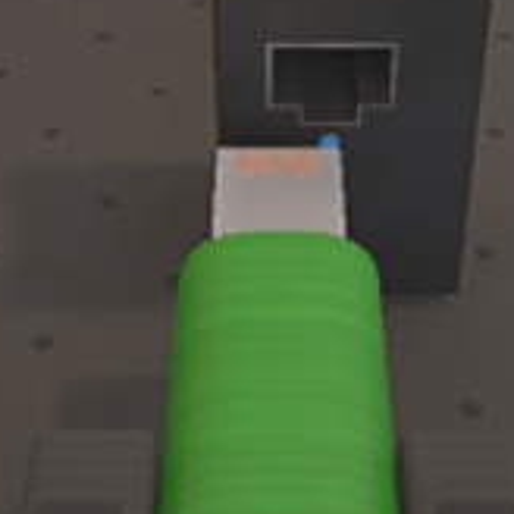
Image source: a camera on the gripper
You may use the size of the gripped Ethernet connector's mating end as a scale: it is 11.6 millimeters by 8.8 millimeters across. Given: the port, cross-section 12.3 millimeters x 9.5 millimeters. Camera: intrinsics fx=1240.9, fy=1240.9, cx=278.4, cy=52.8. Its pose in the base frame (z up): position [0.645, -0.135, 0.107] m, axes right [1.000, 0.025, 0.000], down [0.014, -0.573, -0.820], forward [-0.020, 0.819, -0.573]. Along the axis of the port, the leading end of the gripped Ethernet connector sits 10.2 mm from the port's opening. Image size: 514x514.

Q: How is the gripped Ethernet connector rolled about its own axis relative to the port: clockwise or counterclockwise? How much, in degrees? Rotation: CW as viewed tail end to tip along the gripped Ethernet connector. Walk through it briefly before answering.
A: Across its tip, its midline runs from (219, 173) to (338, 173)
Matched to the port, that would run from (219, 173) to (338, 173)
So it's rolled about 0°
Final answer: 0°
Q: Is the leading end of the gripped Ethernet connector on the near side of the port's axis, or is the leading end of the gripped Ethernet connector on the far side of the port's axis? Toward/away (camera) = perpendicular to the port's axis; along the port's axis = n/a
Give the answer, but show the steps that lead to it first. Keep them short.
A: Tip at (278, 173), port at (331, 76)
Gap along the axis ≈ 10.2 mm
Pushed straight in, it lands at (278, 109)
Its miss has a component of 31.7 px to the far side
Scale that way ≈ 7.79 px/mm
Offset = 31.7 / 7.79 = 4.1 mm
Final answer: Far side
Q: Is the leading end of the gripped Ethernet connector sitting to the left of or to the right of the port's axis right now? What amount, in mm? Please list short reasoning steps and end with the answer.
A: Tip at (278, 173), port at (331, 76)
Gap along the axis ≈ 10.2 mm
Pushed straight in, it lands at (278, 109)
Its miss has a component of 53.1 px left
Scale that way ≈ 9.73 px/mm
Offset = 53.1 / 9.73 = 5.5 mm
Final answer: Left, 5.5 mm
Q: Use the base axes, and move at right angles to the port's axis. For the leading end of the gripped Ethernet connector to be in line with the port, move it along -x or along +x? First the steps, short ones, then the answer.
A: Move right ≈ 5.5 mm, along [1.00, 0.02, 0.03]
Move to the far side ≈ -4.1 mm, along [0.03, 0.00, -1.00]
x: 5.5 × 1.0 + -4.1 × 0.03 = 5.4 mm
Final answer: +x
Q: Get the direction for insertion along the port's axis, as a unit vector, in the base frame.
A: [-0.02, 1.00, 0.00]
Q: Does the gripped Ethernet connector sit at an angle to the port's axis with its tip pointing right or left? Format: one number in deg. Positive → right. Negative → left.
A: 0
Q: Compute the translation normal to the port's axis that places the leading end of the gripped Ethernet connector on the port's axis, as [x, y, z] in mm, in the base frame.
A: [5.3, 0.1, 4.3]
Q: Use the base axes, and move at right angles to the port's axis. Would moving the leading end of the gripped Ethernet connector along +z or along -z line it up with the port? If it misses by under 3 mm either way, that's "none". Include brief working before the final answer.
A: Move right ≈ 5.5 mm, along [1.00, 0.02, 0.03]
Move to the far side ≈ -4.1 mm, along [0.03, 0.00, -1.00]
z: 5.5 × 0.03 + -4.1 × -1.0 = 4.3 mm
Final answer: +z
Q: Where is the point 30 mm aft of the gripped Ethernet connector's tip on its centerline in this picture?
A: (278, 426)
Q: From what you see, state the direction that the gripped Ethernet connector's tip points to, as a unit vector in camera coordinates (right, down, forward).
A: [0.00, -0.57, 0.82]
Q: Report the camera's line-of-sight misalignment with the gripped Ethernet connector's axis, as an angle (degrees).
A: 40°
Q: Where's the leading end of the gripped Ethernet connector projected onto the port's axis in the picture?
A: (334, 139)
